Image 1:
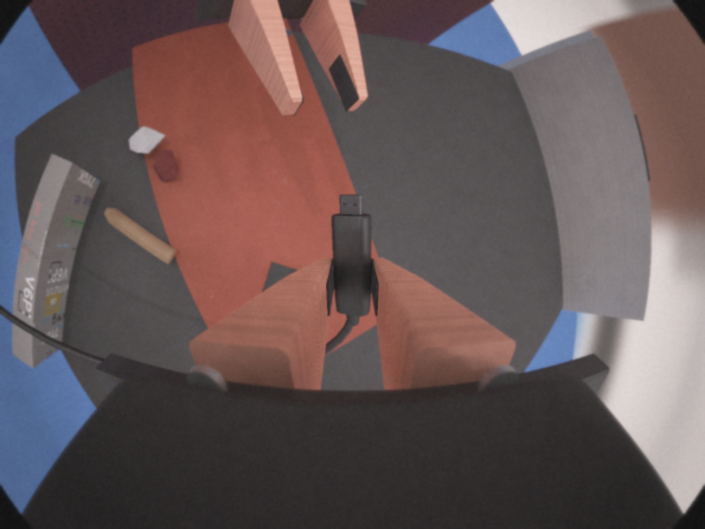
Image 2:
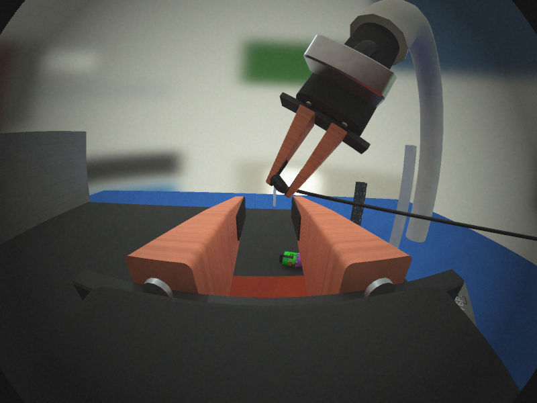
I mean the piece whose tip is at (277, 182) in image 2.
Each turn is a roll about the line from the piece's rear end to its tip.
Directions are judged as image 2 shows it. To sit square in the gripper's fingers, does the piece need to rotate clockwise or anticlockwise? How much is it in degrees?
anticlockwise, 18°

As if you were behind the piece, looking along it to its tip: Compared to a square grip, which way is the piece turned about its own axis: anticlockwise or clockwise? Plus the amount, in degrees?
anticlockwise, 18°
